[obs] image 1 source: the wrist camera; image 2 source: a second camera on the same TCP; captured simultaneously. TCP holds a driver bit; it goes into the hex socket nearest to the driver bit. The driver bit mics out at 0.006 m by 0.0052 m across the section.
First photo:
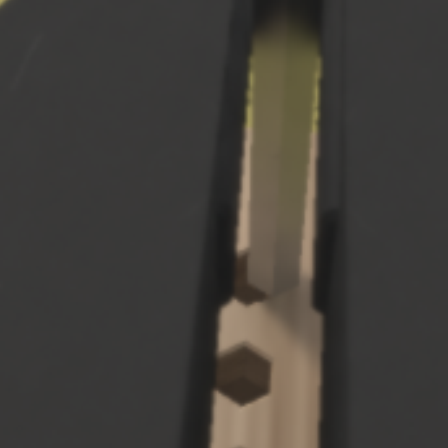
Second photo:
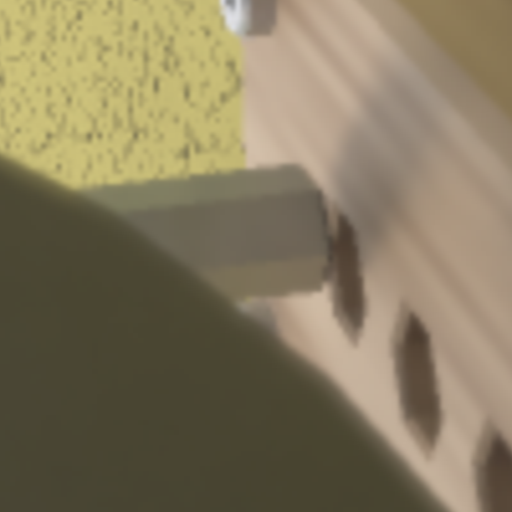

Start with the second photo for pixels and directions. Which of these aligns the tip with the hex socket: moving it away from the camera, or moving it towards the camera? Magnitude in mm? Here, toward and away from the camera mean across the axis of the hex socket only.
Away, 1.1 mm

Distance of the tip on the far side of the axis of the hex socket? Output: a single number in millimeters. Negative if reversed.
-1.1

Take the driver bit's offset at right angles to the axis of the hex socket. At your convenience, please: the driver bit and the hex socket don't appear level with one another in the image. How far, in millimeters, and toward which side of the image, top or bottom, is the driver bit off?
Toward the top, 2.3 mm
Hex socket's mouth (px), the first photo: (248, 276)
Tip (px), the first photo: (273, 272)
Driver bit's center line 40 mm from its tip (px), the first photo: (286, 29)
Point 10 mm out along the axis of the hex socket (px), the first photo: (252, 226)
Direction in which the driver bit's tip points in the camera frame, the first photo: [0.01, 0.67, 0.74]
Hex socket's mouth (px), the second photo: (343, 273)
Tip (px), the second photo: (316, 226)
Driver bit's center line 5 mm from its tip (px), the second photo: (210, 238)
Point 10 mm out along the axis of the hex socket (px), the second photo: (131, 292)
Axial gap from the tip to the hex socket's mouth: 1.2 mm
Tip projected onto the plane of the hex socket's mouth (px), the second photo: (342, 223)
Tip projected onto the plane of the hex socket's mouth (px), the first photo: (273, 277)

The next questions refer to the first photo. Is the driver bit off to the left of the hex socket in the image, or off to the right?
It's off to the right.

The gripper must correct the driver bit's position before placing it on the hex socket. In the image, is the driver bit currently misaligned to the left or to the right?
To the right

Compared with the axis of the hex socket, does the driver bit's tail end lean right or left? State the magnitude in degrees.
Left, 1°
